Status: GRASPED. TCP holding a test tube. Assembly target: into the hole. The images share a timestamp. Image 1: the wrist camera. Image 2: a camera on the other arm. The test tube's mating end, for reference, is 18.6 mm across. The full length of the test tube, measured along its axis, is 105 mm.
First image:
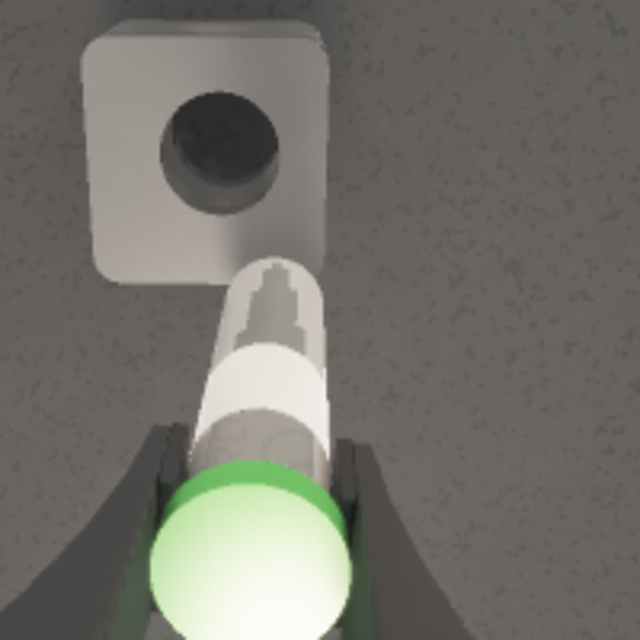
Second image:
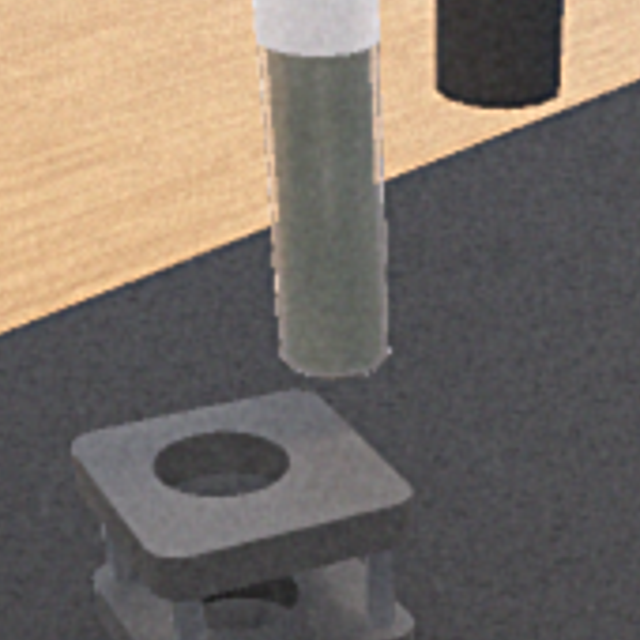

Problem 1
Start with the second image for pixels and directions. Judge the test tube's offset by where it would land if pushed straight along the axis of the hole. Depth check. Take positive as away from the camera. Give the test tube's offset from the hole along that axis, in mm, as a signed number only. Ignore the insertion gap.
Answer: +19.4

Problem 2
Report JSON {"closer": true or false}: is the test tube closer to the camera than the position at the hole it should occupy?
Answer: {"closer": false}

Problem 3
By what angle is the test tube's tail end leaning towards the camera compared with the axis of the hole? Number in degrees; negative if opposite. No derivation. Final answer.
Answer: +1

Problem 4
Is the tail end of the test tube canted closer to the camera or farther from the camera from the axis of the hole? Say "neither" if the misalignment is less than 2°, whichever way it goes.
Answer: neither
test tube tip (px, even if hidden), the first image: [274, 304]
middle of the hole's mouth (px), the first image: [220, 155]
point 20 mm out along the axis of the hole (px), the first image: [214, 177]
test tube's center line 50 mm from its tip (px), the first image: [265, 398]
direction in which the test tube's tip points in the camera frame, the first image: [0.02, -0.45, 0.89]
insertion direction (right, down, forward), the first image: [0.01, -0.47, 0.88]
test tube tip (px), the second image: [335, 357]
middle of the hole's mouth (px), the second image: [221, 463]
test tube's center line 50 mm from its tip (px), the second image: [318, 49]
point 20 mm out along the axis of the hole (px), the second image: [210, 348]
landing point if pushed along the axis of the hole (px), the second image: [337, 406]
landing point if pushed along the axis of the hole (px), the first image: [274, 290]

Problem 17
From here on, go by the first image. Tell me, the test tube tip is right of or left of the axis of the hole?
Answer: right

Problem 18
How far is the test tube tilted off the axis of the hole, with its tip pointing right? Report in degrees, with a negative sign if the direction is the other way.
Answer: +1
